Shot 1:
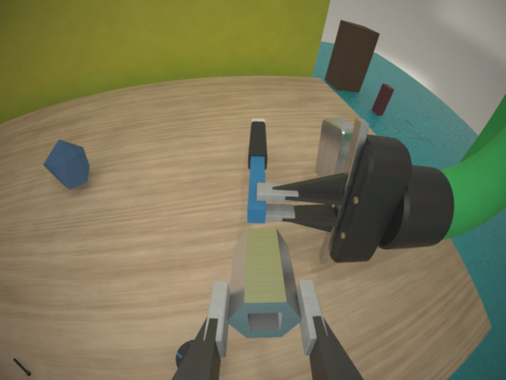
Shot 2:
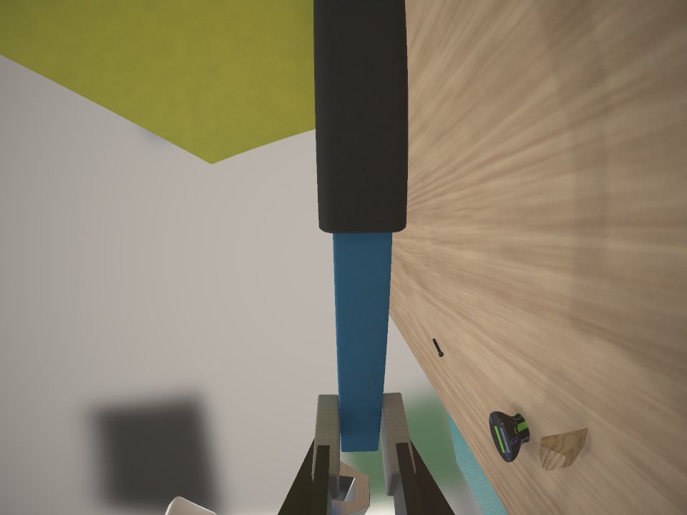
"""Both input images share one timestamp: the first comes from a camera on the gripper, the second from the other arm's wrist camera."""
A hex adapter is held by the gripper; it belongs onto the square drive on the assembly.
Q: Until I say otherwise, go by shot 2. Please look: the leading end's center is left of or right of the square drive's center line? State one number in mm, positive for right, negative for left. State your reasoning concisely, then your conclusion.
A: Leading end at (339, 487), square drive at (358, 437)
Gap along the axis ≈ 34.1 mm
Pushed straight on, it lands at (336, 444)
Its miss has a component of 22.6 px left
Scale that way ≈ 2.88 px/mm
Offset = 22.6 / 2.88 = 7.8 mm
Final answer: -7.8
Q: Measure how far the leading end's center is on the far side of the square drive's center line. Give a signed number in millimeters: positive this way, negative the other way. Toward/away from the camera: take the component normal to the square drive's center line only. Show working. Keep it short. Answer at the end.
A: Shot 2: leading end at (339, 487), square drive at (358, 437)
Shot 1: leading end at (261, 247), square drive at (256, 216)
Let g be the gap along the axis, d the offset away from shot 2's camera, and s the offset to the right in shot 2
s ≈ -7.8 mm
In shot 2 it looks 23.1 mm out along the axis: 0.59 g - 0.8 d - 0.04 s = 23.1
In shot 1 it looks 3.2 mm across the axis (right is positive): -1.0 d - 0.01 s = 3.2
Solving: g = 34.4 mm, d = -3.1 mm
Final answer: -3.1
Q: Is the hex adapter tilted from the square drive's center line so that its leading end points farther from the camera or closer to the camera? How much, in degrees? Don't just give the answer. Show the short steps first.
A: Leading end at (339, 487)
20 mm back along its center line: (331, 506)
If it were straight, that would be at (340, 505)
The difference has a component of 0.7 px closer to the camera
At about 1.78 px/mm, that's 0.7 / 1.78 = 0.4 mm
Its back end leans asin(0.4 / 20) = 1° that way, so its leading end points farther from the camera
Final answer: Farther, 1 degree
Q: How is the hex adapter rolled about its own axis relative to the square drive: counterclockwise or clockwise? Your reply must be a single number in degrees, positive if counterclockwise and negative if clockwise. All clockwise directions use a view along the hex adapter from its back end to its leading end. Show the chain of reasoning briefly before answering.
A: Across its leading end, its midline runs from (307, 483) to (369, 490)
Matched to the square drive, that would run from (307, 484) to (369, 489)
So it's rolled about 2° counterclockwise
Final answer: 2
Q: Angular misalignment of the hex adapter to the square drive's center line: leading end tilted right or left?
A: Right
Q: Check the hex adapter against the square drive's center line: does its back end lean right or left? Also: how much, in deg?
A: Left, 11 degrees
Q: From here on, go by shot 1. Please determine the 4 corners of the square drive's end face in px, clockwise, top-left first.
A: (247, 209), (266, 209), (265, 223), (247, 223)
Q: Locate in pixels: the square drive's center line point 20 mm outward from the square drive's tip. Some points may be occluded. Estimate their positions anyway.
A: (255, 238)
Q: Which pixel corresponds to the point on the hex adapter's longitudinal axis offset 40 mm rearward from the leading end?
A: (263, 304)
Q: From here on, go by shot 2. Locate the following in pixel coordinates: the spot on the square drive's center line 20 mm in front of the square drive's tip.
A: (358, 465)
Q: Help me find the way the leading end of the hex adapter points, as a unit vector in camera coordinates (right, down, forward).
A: [0.18, -0.92, -0.34]
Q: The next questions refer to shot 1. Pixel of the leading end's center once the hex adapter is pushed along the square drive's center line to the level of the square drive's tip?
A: (261, 208)
